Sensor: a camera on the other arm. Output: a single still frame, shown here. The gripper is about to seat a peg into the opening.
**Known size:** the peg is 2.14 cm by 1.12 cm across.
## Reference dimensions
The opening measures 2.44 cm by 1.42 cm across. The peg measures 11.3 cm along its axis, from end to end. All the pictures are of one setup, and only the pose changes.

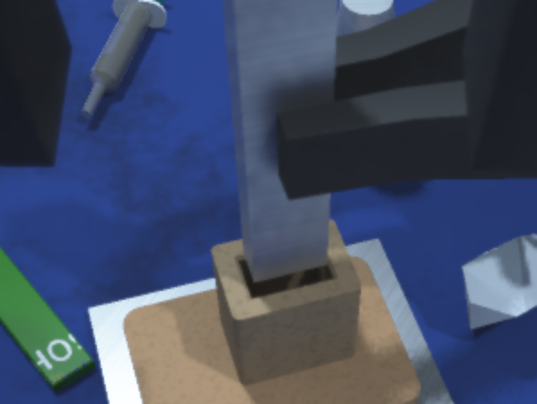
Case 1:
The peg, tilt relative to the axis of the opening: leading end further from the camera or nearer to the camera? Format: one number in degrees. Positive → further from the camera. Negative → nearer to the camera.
0
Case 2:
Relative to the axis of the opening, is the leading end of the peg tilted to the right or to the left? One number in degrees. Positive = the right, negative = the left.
0
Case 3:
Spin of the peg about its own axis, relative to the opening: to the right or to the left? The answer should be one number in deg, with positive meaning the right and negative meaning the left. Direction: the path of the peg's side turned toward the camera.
0
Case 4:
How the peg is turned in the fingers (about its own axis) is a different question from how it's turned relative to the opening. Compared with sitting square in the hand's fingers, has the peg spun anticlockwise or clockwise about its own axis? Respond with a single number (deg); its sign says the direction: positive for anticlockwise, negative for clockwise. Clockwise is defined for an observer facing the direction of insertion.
0
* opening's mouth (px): (285, 267)
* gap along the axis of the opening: 4.2 mm

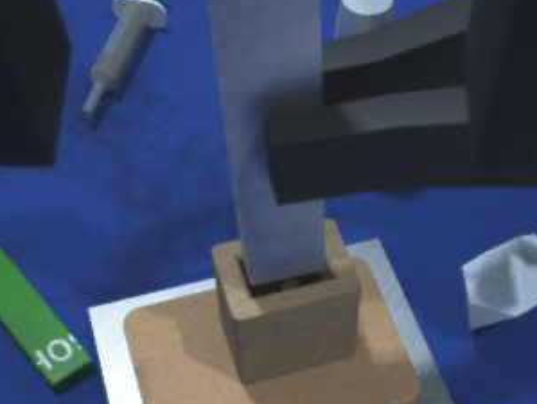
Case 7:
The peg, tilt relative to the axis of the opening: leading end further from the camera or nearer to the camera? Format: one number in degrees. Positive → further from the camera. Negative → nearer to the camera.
0
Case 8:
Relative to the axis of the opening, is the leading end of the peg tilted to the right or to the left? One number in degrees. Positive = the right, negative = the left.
+2
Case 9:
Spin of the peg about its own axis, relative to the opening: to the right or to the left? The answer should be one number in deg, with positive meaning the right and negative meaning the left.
-3
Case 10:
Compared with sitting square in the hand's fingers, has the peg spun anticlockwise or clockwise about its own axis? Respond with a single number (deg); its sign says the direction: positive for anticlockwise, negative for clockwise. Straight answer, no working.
0
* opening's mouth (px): (285, 267)
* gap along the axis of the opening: 5.3 mm
